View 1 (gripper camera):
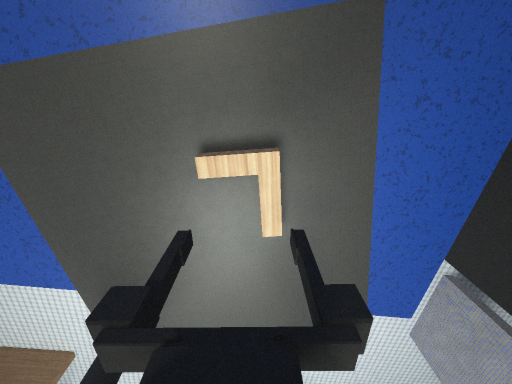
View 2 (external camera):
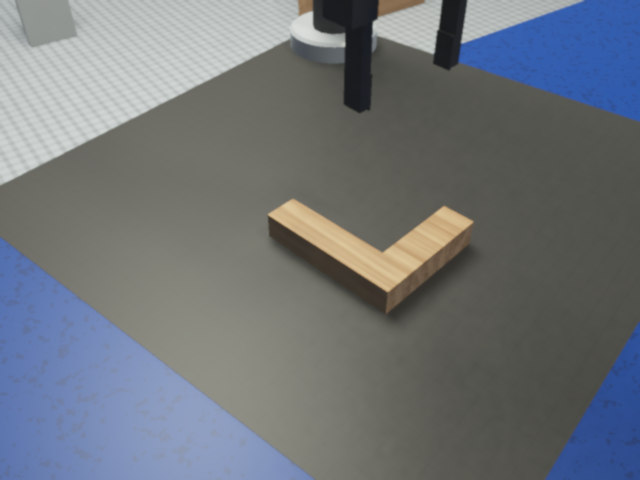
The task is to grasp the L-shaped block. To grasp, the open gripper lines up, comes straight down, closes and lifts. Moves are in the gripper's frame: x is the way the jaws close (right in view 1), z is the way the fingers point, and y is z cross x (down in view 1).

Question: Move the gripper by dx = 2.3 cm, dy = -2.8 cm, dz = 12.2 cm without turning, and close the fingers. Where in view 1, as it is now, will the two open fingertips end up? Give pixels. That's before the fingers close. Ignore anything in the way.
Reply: [240, 152] and [296, 151]

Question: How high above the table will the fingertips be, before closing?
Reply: 0.7 cm

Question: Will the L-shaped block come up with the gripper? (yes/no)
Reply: no

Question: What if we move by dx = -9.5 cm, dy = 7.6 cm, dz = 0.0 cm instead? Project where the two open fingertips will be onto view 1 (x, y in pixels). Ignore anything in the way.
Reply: [81, 322] and [162, 321]

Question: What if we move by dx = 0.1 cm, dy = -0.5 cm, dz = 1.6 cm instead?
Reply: [199, 217] and [288, 216]

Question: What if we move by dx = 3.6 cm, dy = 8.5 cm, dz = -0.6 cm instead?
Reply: [251, 335] and [333, 334]

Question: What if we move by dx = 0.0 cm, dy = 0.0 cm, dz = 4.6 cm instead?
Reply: [207, 204] and [282, 204]

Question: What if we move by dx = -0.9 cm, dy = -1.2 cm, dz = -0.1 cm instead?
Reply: [175, 221] and [276, 220]

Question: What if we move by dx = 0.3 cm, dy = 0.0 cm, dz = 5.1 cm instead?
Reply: [211, 202] and [284, 201]

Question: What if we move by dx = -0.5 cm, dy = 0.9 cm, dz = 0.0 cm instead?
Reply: [186, 248] and [281, 247]
